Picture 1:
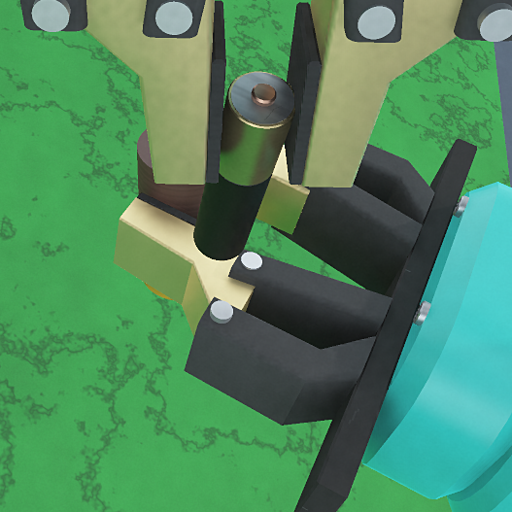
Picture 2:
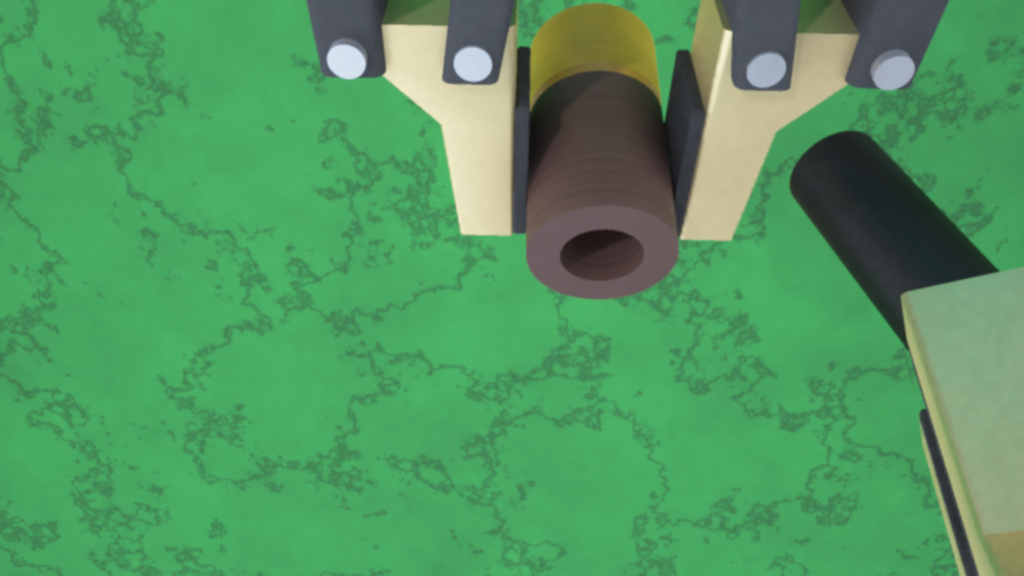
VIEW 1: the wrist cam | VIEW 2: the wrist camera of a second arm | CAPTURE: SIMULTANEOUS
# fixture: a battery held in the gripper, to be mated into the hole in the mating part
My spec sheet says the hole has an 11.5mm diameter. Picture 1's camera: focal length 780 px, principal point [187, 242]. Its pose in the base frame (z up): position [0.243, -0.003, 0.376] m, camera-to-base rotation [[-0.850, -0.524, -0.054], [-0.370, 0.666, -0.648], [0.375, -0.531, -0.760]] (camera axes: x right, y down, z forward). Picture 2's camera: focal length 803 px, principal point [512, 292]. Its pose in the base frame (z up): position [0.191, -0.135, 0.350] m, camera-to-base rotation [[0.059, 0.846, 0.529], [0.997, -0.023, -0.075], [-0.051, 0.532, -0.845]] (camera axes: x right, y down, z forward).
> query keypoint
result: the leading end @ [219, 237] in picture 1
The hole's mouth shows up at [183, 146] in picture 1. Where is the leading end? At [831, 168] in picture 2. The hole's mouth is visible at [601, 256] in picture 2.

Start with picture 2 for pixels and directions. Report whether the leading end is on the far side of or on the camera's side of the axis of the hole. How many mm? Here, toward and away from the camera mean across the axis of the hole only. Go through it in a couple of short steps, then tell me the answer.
Picture 2: leading end at [831, 168], hole at [601, 256]
Picture 1: leading end at [219, 237], hole at [183, 146]
Let g be the gap along the axis, d the offset away from picture 2's camera, and s the offset to the right in picture 2
s ≈ 29.1 mm
In picture 2 it looks -8.6 mm out along the axis: 0.79 g + 0.6 d - 0.1 s = -8.6
In picture 1 it looks 7.5 mm across the axis (right is positive): -0.99 d - 0.15 s = 7.5
Solving: g = 1.9 mm, d = -12.0 mm
Answer: 12.0 mm to the camera's side
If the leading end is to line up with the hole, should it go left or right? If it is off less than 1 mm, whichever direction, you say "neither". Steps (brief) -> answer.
Leading end at [831, 168], hole at [601, 256]
Gap along the axis ≈ 2.2 mm
Pushed straight in, it lands at [828, 154]
Its miss has a component of 237.2 px right
Scale that way ≈ 8.14 px/mm
Offset = 237.2 / 8.14 = 29.1 mm
Answer: left
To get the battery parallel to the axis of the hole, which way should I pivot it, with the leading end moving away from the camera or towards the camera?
towards
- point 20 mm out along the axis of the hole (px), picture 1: [184, 70]
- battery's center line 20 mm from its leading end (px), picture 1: [236, 183]
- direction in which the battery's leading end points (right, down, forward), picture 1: [-0.11, 0.46, 0.88]
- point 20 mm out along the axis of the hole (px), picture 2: [608, 384]
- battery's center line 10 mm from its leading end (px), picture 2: [876, 221]
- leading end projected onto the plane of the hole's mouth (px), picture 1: [219, 245]
